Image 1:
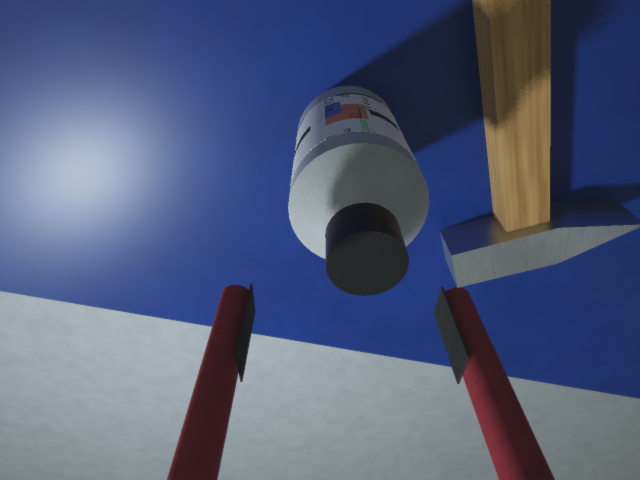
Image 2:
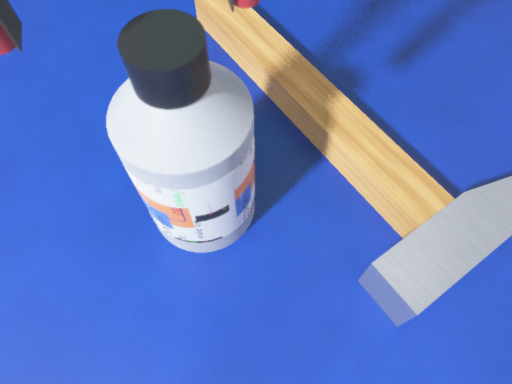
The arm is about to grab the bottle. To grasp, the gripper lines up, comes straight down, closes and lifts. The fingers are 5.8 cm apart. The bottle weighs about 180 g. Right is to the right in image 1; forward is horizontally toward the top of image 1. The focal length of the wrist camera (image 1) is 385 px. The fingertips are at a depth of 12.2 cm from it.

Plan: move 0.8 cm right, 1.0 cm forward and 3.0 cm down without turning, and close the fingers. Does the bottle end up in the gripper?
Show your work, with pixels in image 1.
Open fingertips: (284, 220) and (443, 223)
Their height above the table: 10.3 cm
Way in: clear.
The fingers overlap it by 1.7 cm from their tips.
Width at the pads: 2.7 cm
Once gripped, the pads press on it about 5° from head-on.
Weight: about 180 g
Center of mass: (352, 174), 0.6 cm horizontally from the middle of where it's gripped
The pads can hold that.
Answer: Yes.
